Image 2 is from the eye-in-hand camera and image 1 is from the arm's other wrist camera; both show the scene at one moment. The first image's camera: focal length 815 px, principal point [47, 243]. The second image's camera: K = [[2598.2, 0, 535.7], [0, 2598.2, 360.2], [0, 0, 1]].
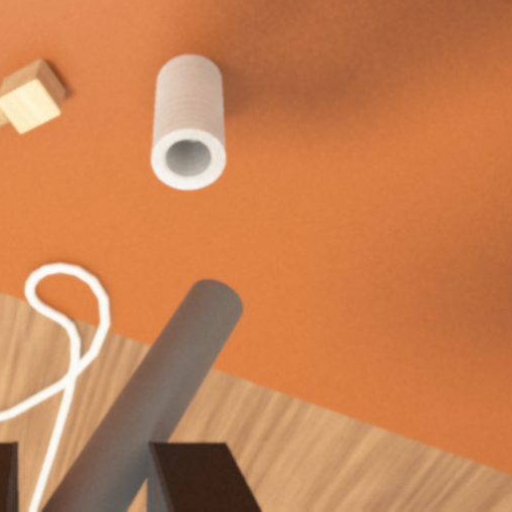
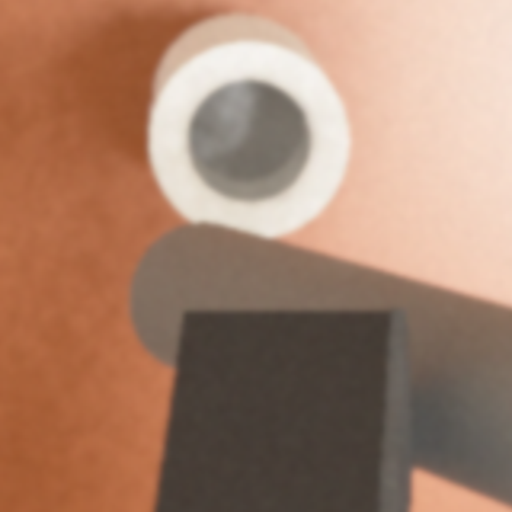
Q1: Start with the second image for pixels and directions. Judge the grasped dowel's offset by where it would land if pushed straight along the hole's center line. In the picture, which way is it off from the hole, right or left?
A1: left
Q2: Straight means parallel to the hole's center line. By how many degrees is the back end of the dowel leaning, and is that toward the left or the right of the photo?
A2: 23°, toward the right.
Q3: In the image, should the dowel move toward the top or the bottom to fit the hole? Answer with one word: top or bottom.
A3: top
